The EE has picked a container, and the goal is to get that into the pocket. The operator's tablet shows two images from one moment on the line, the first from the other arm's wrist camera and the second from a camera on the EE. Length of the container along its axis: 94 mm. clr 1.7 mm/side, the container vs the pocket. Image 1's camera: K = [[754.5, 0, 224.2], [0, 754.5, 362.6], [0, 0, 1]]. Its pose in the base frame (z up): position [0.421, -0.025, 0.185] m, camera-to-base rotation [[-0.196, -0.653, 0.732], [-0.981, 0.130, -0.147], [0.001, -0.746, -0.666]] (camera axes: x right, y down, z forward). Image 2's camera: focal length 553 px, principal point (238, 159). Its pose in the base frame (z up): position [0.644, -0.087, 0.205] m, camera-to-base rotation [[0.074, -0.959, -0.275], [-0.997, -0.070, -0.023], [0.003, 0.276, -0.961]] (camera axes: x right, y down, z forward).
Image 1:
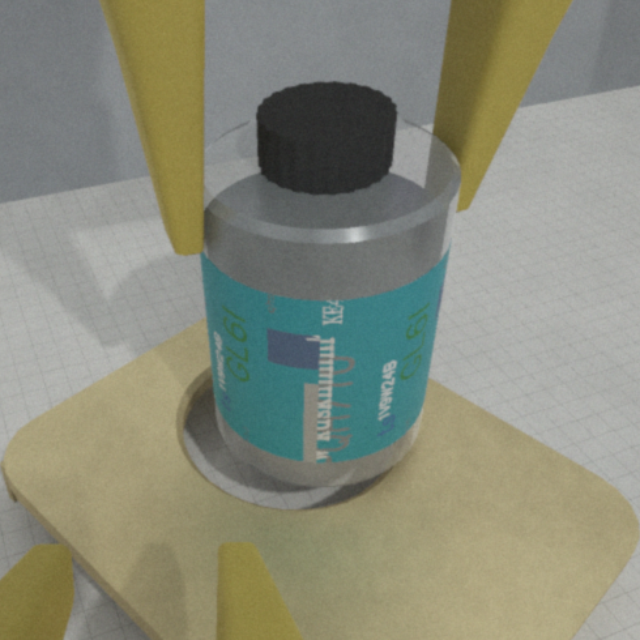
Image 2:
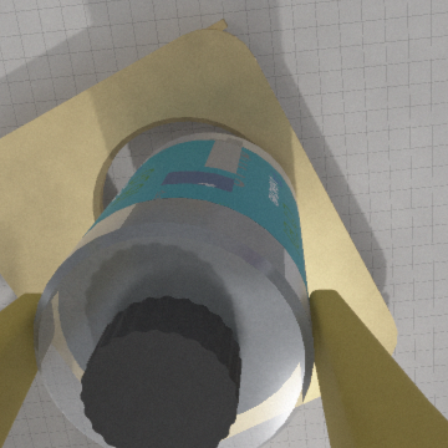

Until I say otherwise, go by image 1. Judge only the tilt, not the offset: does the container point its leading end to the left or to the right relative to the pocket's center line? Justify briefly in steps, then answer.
Leading end at (317, 411)
50 mm back along its center line: (321, 275)
If it were straight, that would be at (333, 272)
The difference has a component of 11.8 px to the left
At about 3.97 px/mm, that's 11.8 / 3.97 = 3.0 mm
Its tail end leans asin(3.0 / 50) = 3° that way, so its leading end points to the right
Answer: Right

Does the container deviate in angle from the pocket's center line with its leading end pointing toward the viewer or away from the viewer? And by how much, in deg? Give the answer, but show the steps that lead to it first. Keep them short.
Leading end at (317, 411)
50 mm back along its center line: (321, 275)
If it were straight, that would be at (333, 272)
The difference has a component of 3.0 px toward the viewer
At about 2.26 px/mm, that's 3.0 / 2.26 = 1.3 mm
Its tail end leans asin(1.3 / 50) = 1° that way, so its leading end points away from the viewer
Answer: 1° away

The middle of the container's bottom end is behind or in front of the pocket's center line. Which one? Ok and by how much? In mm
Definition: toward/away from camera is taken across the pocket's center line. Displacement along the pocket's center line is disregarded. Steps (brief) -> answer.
Image 1: leading end at (317, 411), pocket at (288, 419)
Image 2: leading end at (212, 214), pocket at (188, 210)
Let g be the gap along the axis, d the offset away from image 1's camera, and s the offset to the right in image 1
s ≈ 8.1 mm
In image 1 it looks 3.3 mm out along the axis: 0.7 g + 0.72 d - 0.02 s = 3.3
In image 2 it looks -0.5 mm out along the axis: 0.37 g - 0.91 d + 0.17 s = -0.5
Solving: g = 2.0 mm, d = 2.9 mm
Answer: 2.9 mm behind

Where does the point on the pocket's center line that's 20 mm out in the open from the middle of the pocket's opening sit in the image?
(292, 370)

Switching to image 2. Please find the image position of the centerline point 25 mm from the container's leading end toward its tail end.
(203, 244)

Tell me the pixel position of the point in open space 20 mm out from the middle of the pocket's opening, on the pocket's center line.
(183, 233)

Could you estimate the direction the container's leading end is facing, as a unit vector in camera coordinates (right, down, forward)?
[0.06, -0.28, 0.96]

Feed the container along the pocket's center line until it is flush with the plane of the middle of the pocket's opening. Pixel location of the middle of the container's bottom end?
(212, 212)

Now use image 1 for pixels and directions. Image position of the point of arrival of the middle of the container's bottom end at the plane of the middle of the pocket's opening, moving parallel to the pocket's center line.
(316, 415)

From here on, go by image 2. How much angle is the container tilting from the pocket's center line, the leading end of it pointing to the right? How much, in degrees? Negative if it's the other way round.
+4

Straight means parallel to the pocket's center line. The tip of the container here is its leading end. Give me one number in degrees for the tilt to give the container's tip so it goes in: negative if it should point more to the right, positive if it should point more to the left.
+4°
